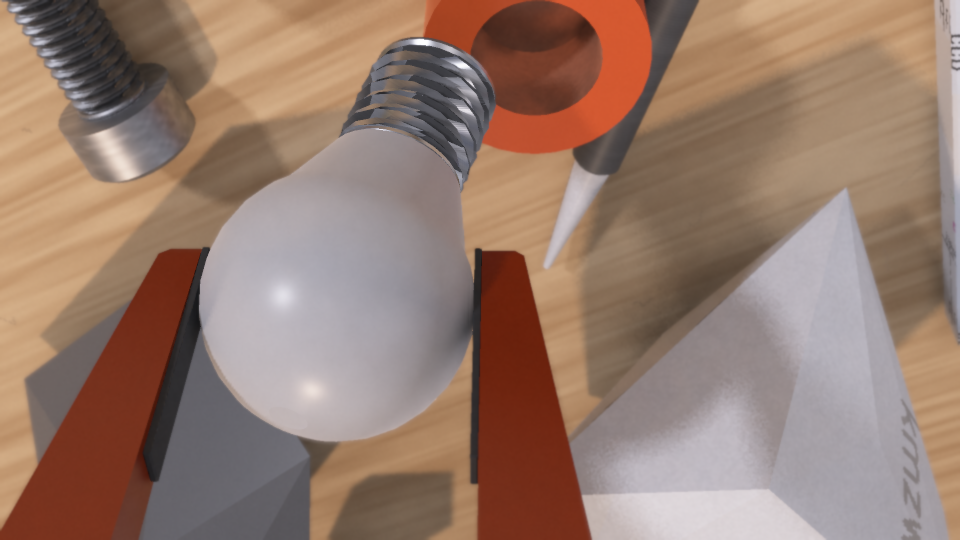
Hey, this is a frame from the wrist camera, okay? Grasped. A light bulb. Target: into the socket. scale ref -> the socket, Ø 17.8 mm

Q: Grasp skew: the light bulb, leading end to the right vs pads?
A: yes

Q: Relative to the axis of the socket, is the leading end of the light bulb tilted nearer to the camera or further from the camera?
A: nearer

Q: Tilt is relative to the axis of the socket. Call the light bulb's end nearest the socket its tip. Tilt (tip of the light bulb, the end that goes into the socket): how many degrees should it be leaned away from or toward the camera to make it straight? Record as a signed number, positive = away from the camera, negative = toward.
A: 13°

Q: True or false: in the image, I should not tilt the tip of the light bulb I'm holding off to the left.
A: False

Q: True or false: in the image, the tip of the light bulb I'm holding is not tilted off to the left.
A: True

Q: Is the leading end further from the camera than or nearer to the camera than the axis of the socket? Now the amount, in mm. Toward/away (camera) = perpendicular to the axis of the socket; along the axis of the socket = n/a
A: 0.6 mm nearer
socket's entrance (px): (536, 60)
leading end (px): (436, 82)
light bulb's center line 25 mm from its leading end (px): (372, 228)
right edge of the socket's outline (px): (602, 60)
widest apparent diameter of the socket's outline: 133 px
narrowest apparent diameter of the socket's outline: 114 px
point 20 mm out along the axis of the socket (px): (540, 145)
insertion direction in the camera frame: [0.01, -0.65, 0.76]
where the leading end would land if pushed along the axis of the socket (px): (438, 55)
